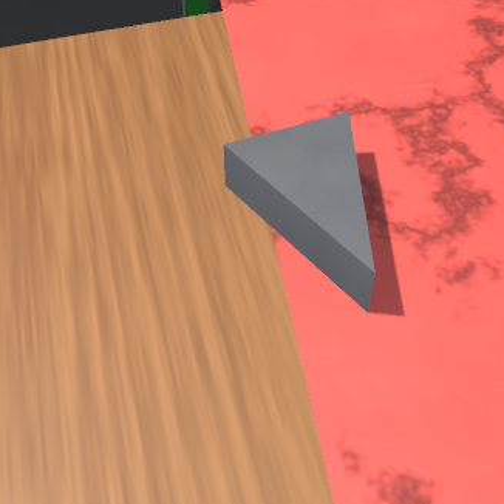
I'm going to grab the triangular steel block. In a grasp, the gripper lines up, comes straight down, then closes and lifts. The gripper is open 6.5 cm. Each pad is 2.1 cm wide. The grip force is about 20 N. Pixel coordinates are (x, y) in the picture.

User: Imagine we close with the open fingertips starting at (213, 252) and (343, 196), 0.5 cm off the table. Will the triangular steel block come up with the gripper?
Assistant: No.
